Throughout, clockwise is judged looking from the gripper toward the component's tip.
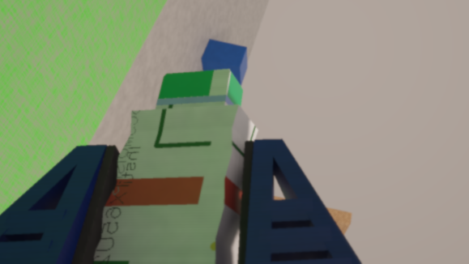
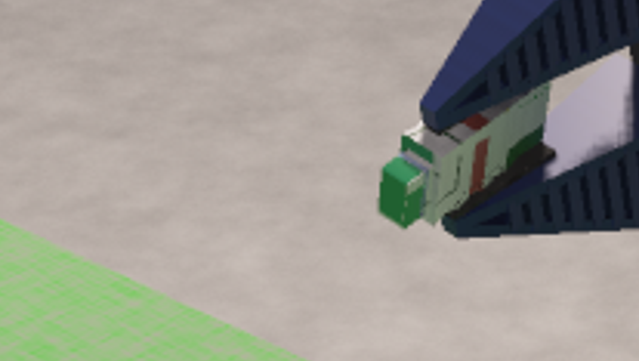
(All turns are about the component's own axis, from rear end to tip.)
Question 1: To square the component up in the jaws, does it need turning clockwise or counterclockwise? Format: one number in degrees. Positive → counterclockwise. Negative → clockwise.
-13
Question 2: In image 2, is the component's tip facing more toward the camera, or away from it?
toward
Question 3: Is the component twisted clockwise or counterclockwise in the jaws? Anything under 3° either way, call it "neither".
counterclockwise
